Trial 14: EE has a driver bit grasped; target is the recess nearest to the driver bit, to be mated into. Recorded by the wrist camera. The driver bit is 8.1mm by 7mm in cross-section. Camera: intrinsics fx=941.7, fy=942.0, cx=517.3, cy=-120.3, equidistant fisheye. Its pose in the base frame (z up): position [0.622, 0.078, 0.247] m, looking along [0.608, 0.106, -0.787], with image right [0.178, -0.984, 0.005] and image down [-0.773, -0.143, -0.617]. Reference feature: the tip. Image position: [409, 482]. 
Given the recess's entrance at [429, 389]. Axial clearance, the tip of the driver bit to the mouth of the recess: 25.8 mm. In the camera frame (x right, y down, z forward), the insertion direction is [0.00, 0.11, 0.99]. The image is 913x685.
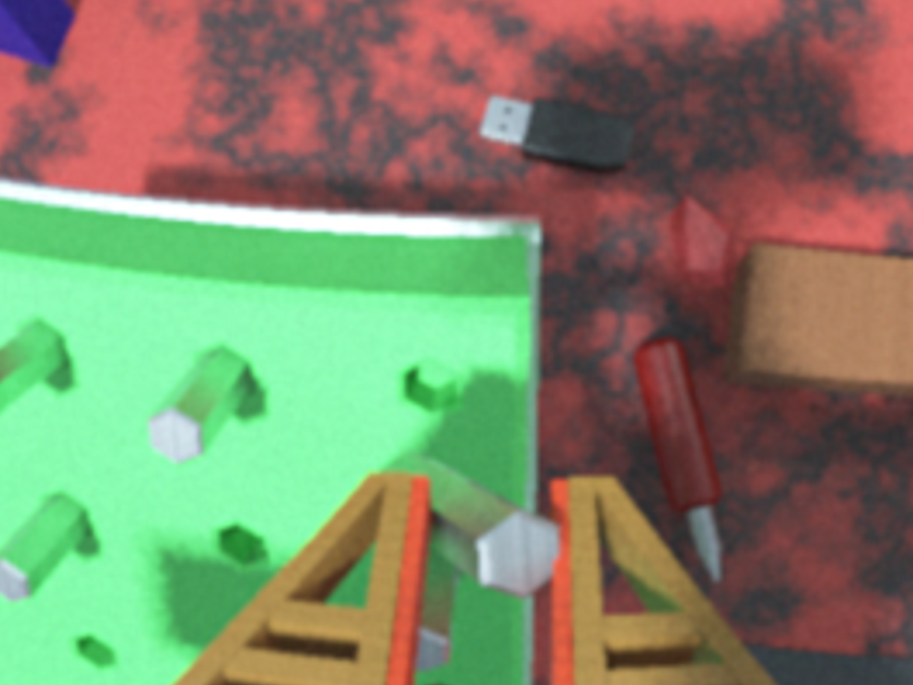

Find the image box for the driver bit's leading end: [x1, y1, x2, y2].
[381, 454, 436, 510]

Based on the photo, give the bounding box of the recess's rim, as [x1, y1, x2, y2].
[402, 364, 456, 415]

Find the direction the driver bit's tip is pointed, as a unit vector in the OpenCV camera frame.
[-0.40, 0.37, 0.84]

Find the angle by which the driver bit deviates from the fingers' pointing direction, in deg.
45°

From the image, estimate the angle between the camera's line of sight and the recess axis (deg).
25°

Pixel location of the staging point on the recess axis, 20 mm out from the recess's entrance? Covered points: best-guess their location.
[414, 458]

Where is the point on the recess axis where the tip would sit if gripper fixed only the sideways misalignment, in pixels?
[409, 482]

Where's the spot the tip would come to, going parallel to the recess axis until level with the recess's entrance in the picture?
[429, 389]

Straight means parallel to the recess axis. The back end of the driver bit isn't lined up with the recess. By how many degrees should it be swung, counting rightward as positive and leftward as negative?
-19°

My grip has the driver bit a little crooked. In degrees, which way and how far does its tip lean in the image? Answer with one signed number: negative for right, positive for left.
19°

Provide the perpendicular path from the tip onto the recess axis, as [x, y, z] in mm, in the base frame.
[0.0, 0.0, 0.0]

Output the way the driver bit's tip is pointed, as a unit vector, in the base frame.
[0.15, 0.43, -0.89]

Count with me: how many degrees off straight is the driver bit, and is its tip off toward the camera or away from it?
22 degrees, away from the camera.

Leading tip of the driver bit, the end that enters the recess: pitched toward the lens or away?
Away

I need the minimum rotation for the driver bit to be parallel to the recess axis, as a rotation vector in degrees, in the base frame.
[-17, -20, -13]

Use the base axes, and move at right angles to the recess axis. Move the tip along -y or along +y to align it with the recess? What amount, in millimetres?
0.0 mm
